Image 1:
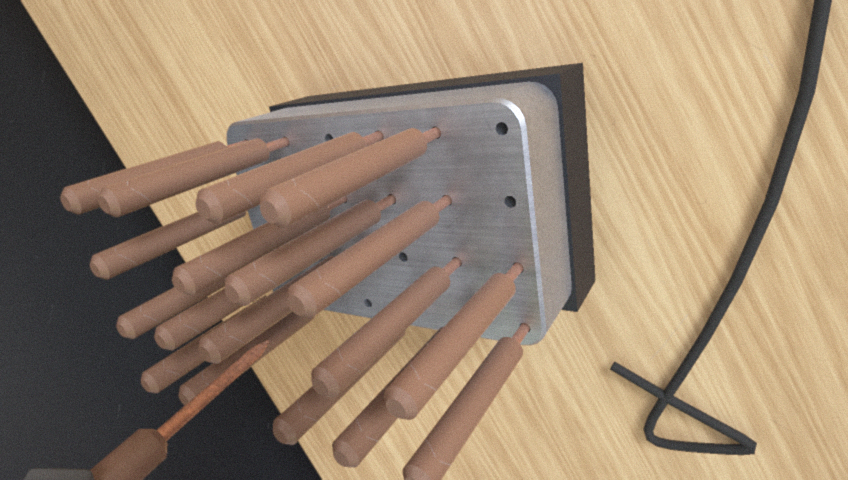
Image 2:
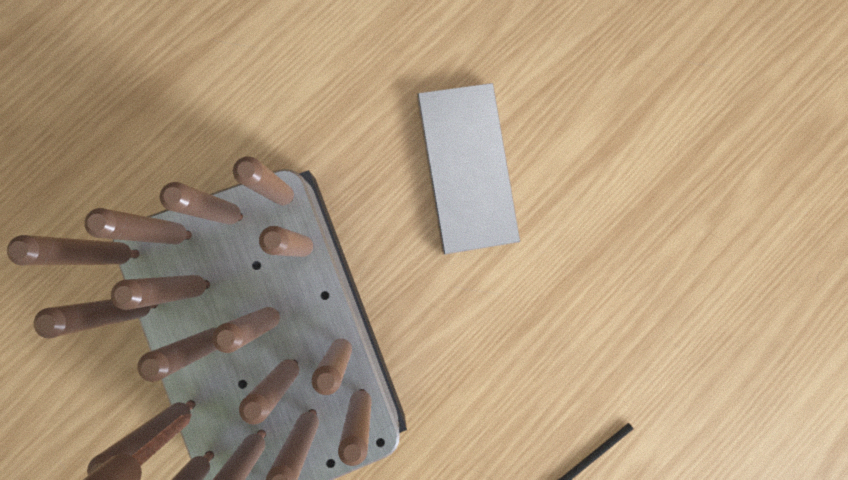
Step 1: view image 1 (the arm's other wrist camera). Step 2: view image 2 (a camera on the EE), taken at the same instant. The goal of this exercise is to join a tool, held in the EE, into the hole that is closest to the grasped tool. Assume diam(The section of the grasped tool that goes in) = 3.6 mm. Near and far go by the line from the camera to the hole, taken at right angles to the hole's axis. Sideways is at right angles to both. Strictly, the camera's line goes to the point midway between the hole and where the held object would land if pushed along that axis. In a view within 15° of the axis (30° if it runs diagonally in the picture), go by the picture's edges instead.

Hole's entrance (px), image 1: [403, 257]
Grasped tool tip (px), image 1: [269, 340]
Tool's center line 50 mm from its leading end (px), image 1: [117, 474]
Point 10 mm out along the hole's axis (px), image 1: [388, 268]
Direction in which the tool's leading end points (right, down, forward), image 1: [0.46, -0.46, 0.76]
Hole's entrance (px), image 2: [242, 384]
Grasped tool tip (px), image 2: [191, 414]
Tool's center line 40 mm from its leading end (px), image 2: [124, 471]
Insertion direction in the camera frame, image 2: [-0.09, 0.05, 0.99]
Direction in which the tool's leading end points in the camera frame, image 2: [-0.03, -0.01, 1.00]
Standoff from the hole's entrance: 66 mm
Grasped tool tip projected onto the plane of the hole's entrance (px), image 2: [243, 372]
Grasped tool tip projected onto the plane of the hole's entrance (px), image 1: [392, 250]
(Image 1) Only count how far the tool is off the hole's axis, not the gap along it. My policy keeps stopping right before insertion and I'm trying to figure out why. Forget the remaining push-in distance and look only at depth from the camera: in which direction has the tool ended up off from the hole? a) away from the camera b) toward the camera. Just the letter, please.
a
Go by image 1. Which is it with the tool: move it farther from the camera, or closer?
Move it closer to the camera, 3 mm.
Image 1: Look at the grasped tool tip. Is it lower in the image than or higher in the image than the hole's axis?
Higher
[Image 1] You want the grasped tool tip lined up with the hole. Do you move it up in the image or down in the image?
Down
